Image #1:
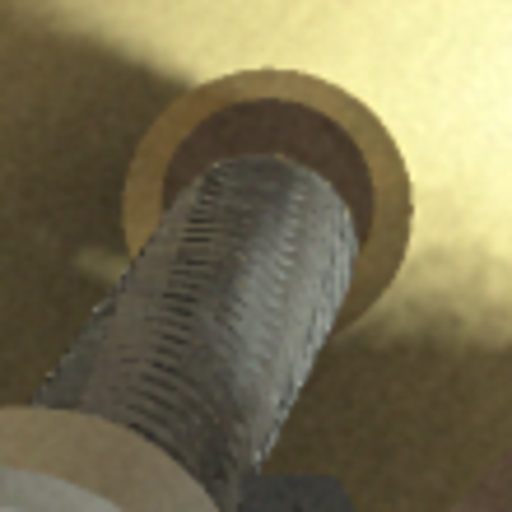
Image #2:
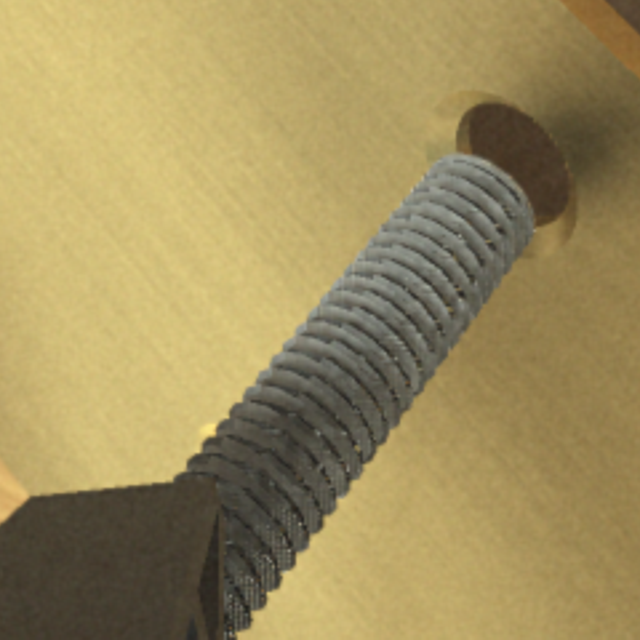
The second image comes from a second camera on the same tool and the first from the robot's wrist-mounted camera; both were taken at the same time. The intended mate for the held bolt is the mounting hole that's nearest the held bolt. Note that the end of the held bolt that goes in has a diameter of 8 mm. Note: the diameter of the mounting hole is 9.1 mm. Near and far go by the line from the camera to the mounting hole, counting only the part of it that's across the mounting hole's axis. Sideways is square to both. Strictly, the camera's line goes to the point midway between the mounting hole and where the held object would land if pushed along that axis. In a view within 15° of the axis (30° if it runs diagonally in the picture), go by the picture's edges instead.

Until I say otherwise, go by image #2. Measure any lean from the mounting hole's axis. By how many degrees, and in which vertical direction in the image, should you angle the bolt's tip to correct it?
11° down
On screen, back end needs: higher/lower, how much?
Higher, 11°
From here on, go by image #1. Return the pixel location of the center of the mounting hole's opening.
(268, 211)
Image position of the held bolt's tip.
(264, 242)
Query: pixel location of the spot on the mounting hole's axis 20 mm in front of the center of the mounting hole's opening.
(276, 348)
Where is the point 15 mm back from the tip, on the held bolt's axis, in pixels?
(188, 368)
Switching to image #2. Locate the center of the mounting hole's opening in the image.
(498, 175)
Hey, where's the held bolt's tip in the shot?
(484, 198)
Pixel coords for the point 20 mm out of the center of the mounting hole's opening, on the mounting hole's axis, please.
(292, 339)
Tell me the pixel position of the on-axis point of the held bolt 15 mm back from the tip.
(353, 367)
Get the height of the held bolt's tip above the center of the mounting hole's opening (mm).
2.5 mm
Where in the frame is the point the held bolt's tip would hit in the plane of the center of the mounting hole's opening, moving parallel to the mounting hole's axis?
(507, 180)
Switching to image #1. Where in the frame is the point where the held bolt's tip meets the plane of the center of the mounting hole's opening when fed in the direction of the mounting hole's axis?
(263, 226)
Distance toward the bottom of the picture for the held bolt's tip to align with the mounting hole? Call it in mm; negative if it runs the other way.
-0.7
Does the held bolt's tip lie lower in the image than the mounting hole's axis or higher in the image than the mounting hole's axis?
Lower
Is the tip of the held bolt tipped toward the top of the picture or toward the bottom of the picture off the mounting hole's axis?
Up
